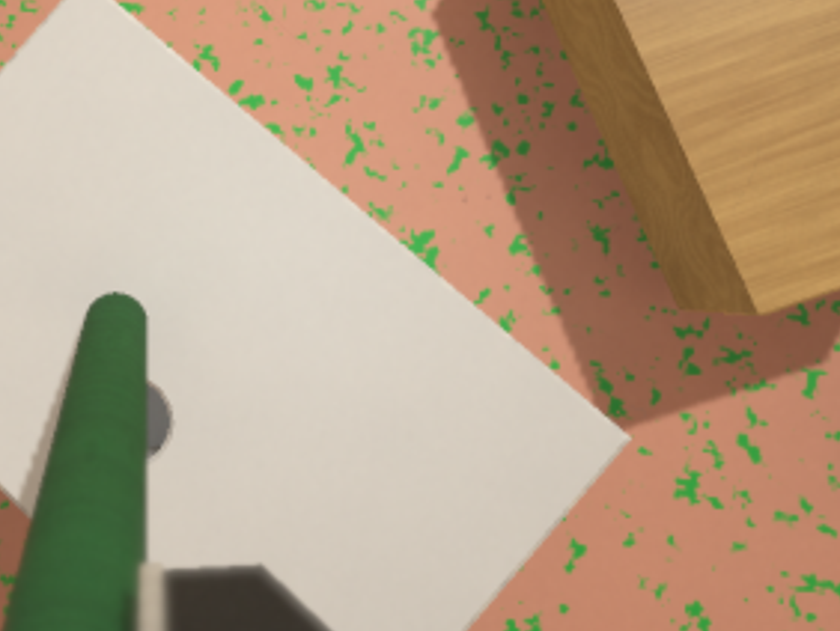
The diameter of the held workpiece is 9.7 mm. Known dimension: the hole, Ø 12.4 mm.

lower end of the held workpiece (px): [116, 324]
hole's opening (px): [128, 421]
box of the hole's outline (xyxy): [87, 379, 168, 464]
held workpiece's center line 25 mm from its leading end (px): [110, 365]
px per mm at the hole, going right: 6.5
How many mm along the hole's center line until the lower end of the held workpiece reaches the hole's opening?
Hard to tell when looking along the axis: about 0 to 10 mm. A look from the side would help.
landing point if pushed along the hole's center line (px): [118, 323]
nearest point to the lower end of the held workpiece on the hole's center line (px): [125, 423]
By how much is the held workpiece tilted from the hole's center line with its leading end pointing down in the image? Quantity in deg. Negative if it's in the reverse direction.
-10
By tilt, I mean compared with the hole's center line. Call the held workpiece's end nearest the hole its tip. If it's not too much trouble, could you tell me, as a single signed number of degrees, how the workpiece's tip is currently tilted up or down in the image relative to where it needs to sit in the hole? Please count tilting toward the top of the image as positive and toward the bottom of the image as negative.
+10°
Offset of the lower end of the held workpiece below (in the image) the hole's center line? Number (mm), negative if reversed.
-14.5
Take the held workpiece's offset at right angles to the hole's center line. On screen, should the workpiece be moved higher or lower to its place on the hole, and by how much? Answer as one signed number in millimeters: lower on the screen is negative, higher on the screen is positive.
-14.5 mm
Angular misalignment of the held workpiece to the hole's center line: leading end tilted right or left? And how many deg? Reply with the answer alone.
8° left
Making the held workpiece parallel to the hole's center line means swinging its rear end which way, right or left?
left
